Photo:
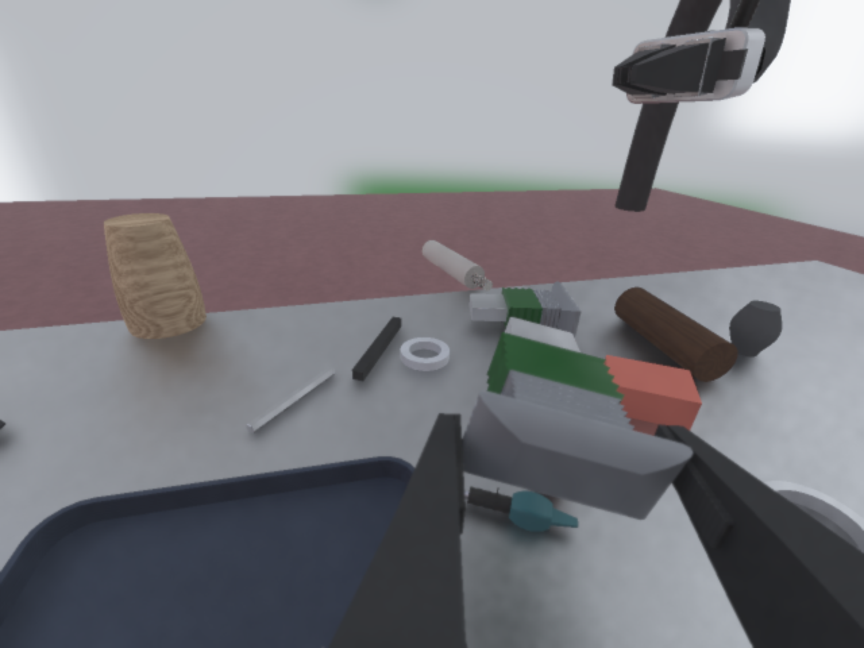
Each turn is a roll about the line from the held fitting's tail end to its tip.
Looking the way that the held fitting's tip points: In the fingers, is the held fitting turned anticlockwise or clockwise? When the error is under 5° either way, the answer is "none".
clockwise
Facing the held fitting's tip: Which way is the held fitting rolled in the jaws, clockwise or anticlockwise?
anticlockwise
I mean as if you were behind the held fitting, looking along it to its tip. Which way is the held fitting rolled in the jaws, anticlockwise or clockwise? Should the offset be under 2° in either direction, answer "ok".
clockwise
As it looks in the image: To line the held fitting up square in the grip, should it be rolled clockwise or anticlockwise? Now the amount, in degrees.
11° anticlockwise
